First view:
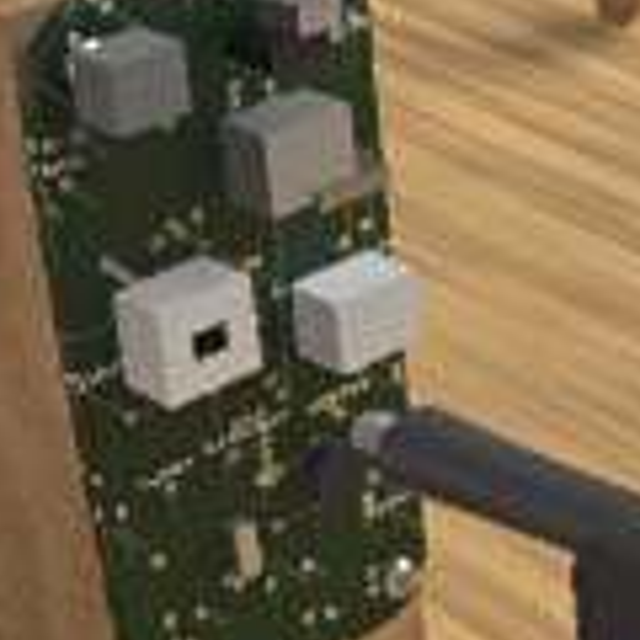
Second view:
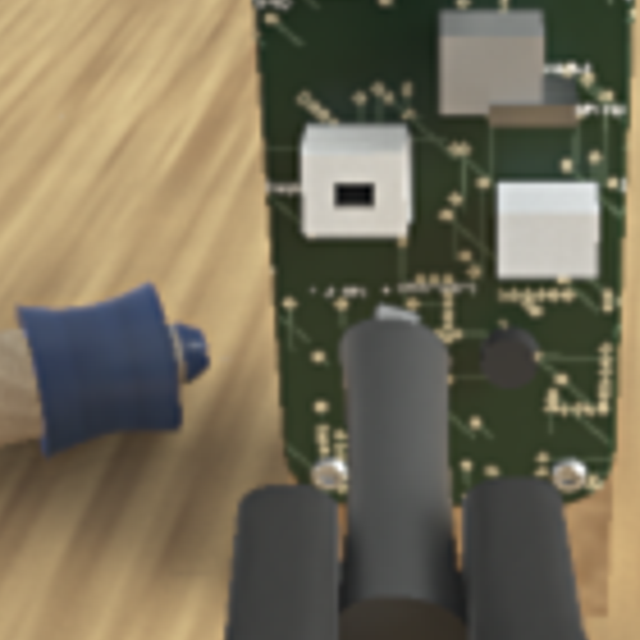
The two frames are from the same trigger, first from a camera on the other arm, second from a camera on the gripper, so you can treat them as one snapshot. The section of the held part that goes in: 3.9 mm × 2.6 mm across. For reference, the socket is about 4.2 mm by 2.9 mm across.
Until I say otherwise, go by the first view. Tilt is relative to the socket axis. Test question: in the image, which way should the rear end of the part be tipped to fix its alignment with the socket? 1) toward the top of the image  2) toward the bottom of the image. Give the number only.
2
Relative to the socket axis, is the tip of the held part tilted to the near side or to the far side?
Near side
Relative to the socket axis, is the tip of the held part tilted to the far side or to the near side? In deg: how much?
Near side, 3°
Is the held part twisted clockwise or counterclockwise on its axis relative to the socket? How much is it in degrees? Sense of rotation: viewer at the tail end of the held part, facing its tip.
Unclear from this view: somewhere between 34° clockwise and 5° clockwise. A closer look or another angle would help.
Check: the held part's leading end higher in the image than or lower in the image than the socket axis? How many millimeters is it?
Lower, 1 mm
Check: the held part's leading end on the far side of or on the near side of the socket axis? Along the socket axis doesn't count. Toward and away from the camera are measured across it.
Far side
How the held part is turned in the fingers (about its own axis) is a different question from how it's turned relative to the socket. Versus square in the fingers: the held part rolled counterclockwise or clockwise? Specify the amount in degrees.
Can't tell exactly from this view: somewhere between 31° clockwise and 1° clockwise. A closer look or another angle would help.
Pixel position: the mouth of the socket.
(210, 341)
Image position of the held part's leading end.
(367, 427)
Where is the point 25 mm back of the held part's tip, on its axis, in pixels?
(570, 509)
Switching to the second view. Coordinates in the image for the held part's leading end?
(393, 319)
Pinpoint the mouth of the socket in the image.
(354, 195)
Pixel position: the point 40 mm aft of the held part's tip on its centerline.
(401, 574)
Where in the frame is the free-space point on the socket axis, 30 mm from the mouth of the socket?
(330, 342)
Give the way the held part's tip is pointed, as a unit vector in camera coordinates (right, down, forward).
[-0.01, -0.50, 0.87]
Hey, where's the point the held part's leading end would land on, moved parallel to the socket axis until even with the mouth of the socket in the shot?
(401, 241)
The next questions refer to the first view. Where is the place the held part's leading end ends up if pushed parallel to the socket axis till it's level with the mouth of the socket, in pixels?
(258, 374)
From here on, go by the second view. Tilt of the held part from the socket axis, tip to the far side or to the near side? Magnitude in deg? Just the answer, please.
Far side, 1°
